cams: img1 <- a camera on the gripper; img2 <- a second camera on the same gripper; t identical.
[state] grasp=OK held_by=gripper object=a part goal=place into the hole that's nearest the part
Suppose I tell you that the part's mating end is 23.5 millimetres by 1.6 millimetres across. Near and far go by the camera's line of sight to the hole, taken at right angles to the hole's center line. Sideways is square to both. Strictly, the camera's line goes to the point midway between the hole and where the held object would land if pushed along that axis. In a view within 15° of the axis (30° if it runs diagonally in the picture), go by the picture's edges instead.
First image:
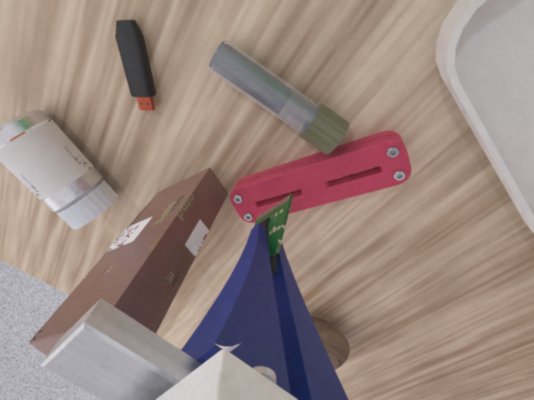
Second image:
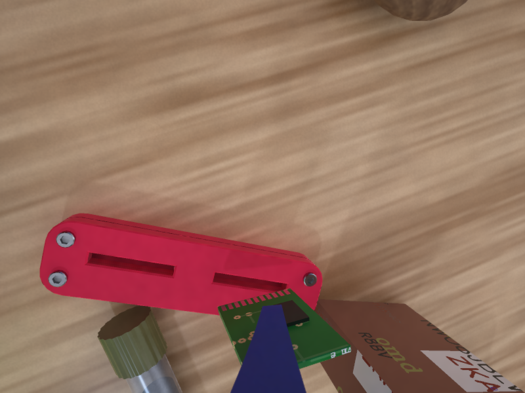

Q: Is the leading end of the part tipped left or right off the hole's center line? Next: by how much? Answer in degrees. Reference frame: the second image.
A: Left, 6°

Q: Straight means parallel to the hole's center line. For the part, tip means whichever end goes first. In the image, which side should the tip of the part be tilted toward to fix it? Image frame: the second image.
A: Right

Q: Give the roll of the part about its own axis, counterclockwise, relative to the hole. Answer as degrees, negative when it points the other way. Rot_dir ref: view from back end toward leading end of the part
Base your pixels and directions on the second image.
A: 21

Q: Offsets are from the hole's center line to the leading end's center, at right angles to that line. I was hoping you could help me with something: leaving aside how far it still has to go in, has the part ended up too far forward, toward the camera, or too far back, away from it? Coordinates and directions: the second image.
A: back

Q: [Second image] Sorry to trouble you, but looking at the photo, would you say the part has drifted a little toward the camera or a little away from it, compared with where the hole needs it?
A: away
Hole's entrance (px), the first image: [278, 199]
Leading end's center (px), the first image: [274, 206]
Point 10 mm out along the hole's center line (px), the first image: [275, 210]
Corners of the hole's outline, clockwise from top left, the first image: [255, 202], [300, 189], [303, 195], [258, 207]
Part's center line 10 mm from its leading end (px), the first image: [270, 220]
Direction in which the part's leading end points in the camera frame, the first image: [0.22, -0.63, 0.75]
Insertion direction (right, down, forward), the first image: [0.18, -0.56, 0.81]
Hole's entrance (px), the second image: [251, 283]
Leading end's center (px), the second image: [255, 299]
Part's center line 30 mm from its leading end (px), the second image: [293, 351]
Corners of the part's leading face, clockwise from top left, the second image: [217, 306], [289, 287], [290, 292], [218, 311]
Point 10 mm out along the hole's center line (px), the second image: [257, 296]
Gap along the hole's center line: 8.4 mm
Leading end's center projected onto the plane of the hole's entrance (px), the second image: [250, 287]
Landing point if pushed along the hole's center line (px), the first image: [277, 196]

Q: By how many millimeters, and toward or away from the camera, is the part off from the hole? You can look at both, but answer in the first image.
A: 1.2 mm toward the camera.

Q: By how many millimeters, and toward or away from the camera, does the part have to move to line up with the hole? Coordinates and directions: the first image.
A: 1.2 mm away from the camera.
